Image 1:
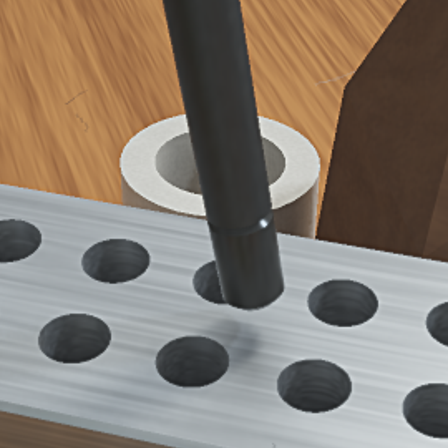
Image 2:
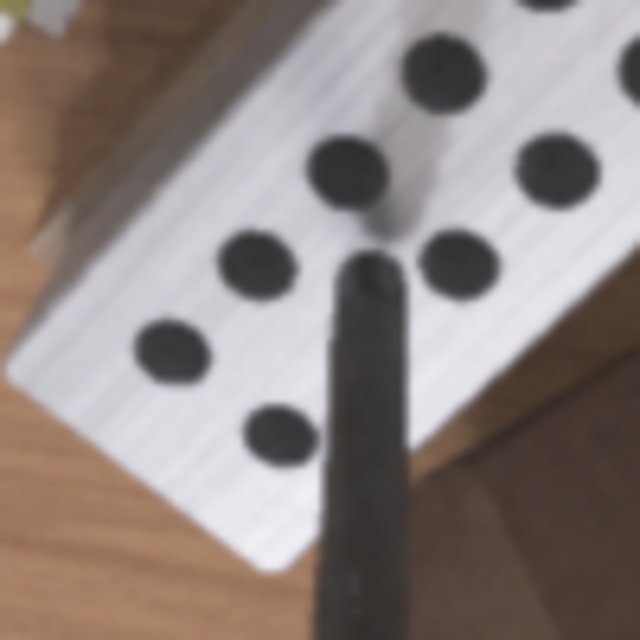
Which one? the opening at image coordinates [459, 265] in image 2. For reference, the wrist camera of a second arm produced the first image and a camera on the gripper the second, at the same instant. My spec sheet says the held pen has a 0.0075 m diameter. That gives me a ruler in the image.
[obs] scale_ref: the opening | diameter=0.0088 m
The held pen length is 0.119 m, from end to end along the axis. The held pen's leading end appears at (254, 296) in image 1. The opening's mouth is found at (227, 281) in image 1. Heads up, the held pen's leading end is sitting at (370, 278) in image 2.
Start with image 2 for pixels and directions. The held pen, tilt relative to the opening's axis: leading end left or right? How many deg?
7° left
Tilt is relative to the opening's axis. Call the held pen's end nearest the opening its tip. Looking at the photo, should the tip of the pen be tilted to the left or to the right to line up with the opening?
To the right.
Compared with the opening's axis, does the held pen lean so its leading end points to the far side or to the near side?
Far side
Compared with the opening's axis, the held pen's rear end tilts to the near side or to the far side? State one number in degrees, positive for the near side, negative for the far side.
8
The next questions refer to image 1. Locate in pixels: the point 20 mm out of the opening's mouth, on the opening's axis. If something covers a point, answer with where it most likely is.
(224, 142)
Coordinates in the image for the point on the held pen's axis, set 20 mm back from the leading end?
(226, 143)
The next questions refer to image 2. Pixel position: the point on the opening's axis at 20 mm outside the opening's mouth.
(433, 369)
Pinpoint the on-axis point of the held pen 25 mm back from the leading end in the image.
(367, 392)
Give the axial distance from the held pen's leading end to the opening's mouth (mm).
4.2
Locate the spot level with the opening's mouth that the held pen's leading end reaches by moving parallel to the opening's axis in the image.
(377, 258)
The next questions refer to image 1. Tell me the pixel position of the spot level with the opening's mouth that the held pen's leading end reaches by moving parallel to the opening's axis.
(254, 323)
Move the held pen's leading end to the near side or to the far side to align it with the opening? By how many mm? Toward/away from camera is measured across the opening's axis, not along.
7.8 mm to the far side
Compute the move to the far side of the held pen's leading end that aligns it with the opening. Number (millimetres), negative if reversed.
7.8
